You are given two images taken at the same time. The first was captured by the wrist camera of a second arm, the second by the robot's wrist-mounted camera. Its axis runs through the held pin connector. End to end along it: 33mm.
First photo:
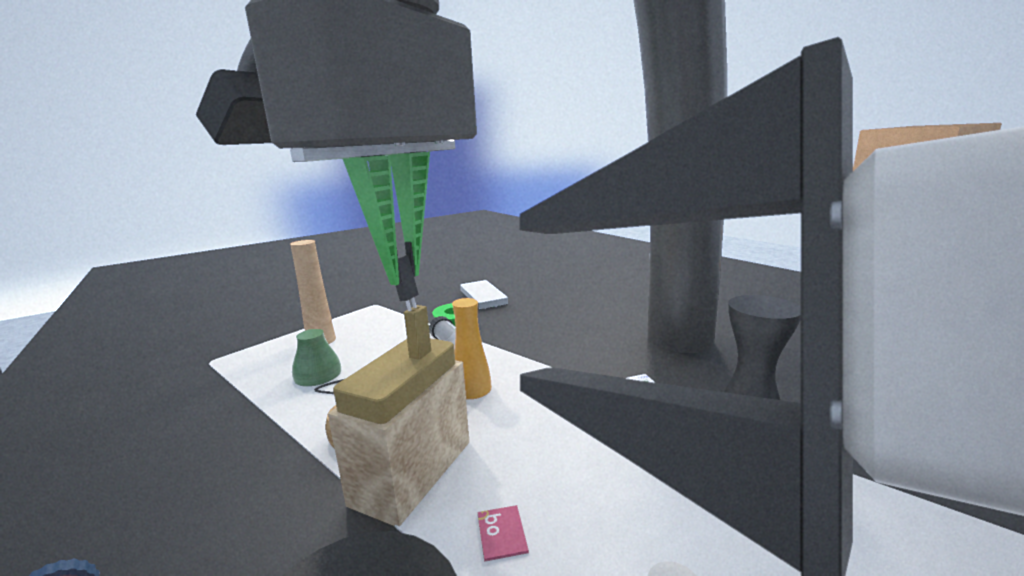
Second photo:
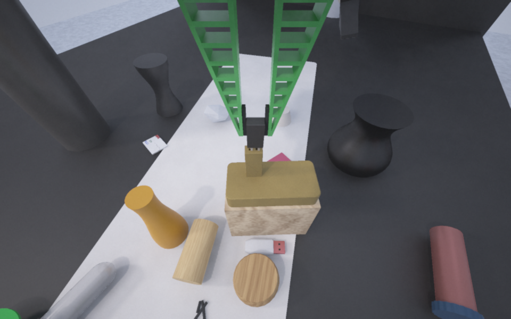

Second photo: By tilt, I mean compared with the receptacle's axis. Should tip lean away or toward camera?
toward

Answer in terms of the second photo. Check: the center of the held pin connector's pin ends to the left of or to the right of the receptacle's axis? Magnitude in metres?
right, 0.0011 m

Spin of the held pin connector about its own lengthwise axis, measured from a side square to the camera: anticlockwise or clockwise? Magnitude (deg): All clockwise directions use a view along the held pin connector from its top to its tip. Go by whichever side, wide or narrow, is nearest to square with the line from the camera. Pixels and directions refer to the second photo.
Can't tell exactly from this view: somewhere between 18 degrees clockwise and 18 degrees anticlockwise. A closer look or another angle would help.
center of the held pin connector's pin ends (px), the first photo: (412, 309)
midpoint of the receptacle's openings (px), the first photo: (415, 309)
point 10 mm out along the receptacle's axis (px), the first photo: (413, 293)
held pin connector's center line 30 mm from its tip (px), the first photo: (399, 262)
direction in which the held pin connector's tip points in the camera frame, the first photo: [0.21, 0.95, 0.23]
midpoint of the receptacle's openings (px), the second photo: (253, 148)
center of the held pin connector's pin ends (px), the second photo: (255, 149)
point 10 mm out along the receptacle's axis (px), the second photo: (253, 139)
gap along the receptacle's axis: 0.0003 m
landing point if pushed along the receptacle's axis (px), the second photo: (255, 150)
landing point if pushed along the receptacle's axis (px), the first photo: (412, 309)
